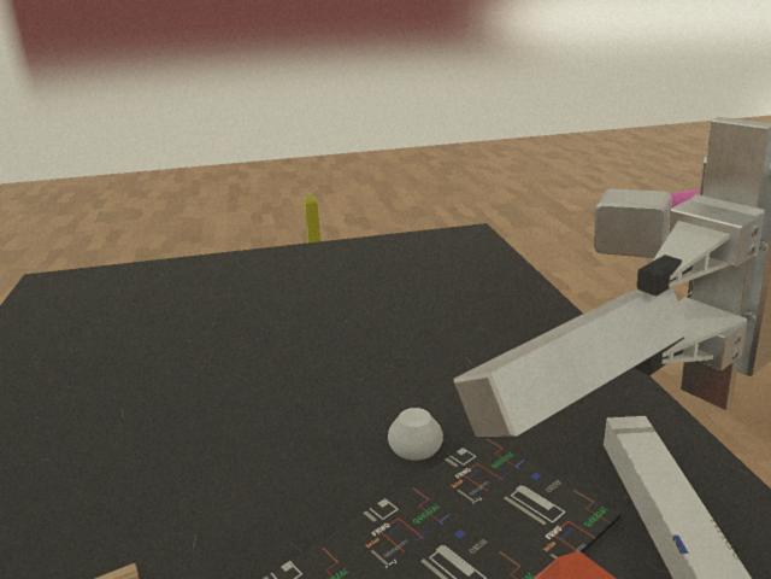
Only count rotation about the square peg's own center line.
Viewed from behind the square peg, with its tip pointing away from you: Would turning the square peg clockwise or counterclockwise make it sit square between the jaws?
counterclockwise
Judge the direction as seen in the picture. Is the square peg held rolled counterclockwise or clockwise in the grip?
counterclockwise
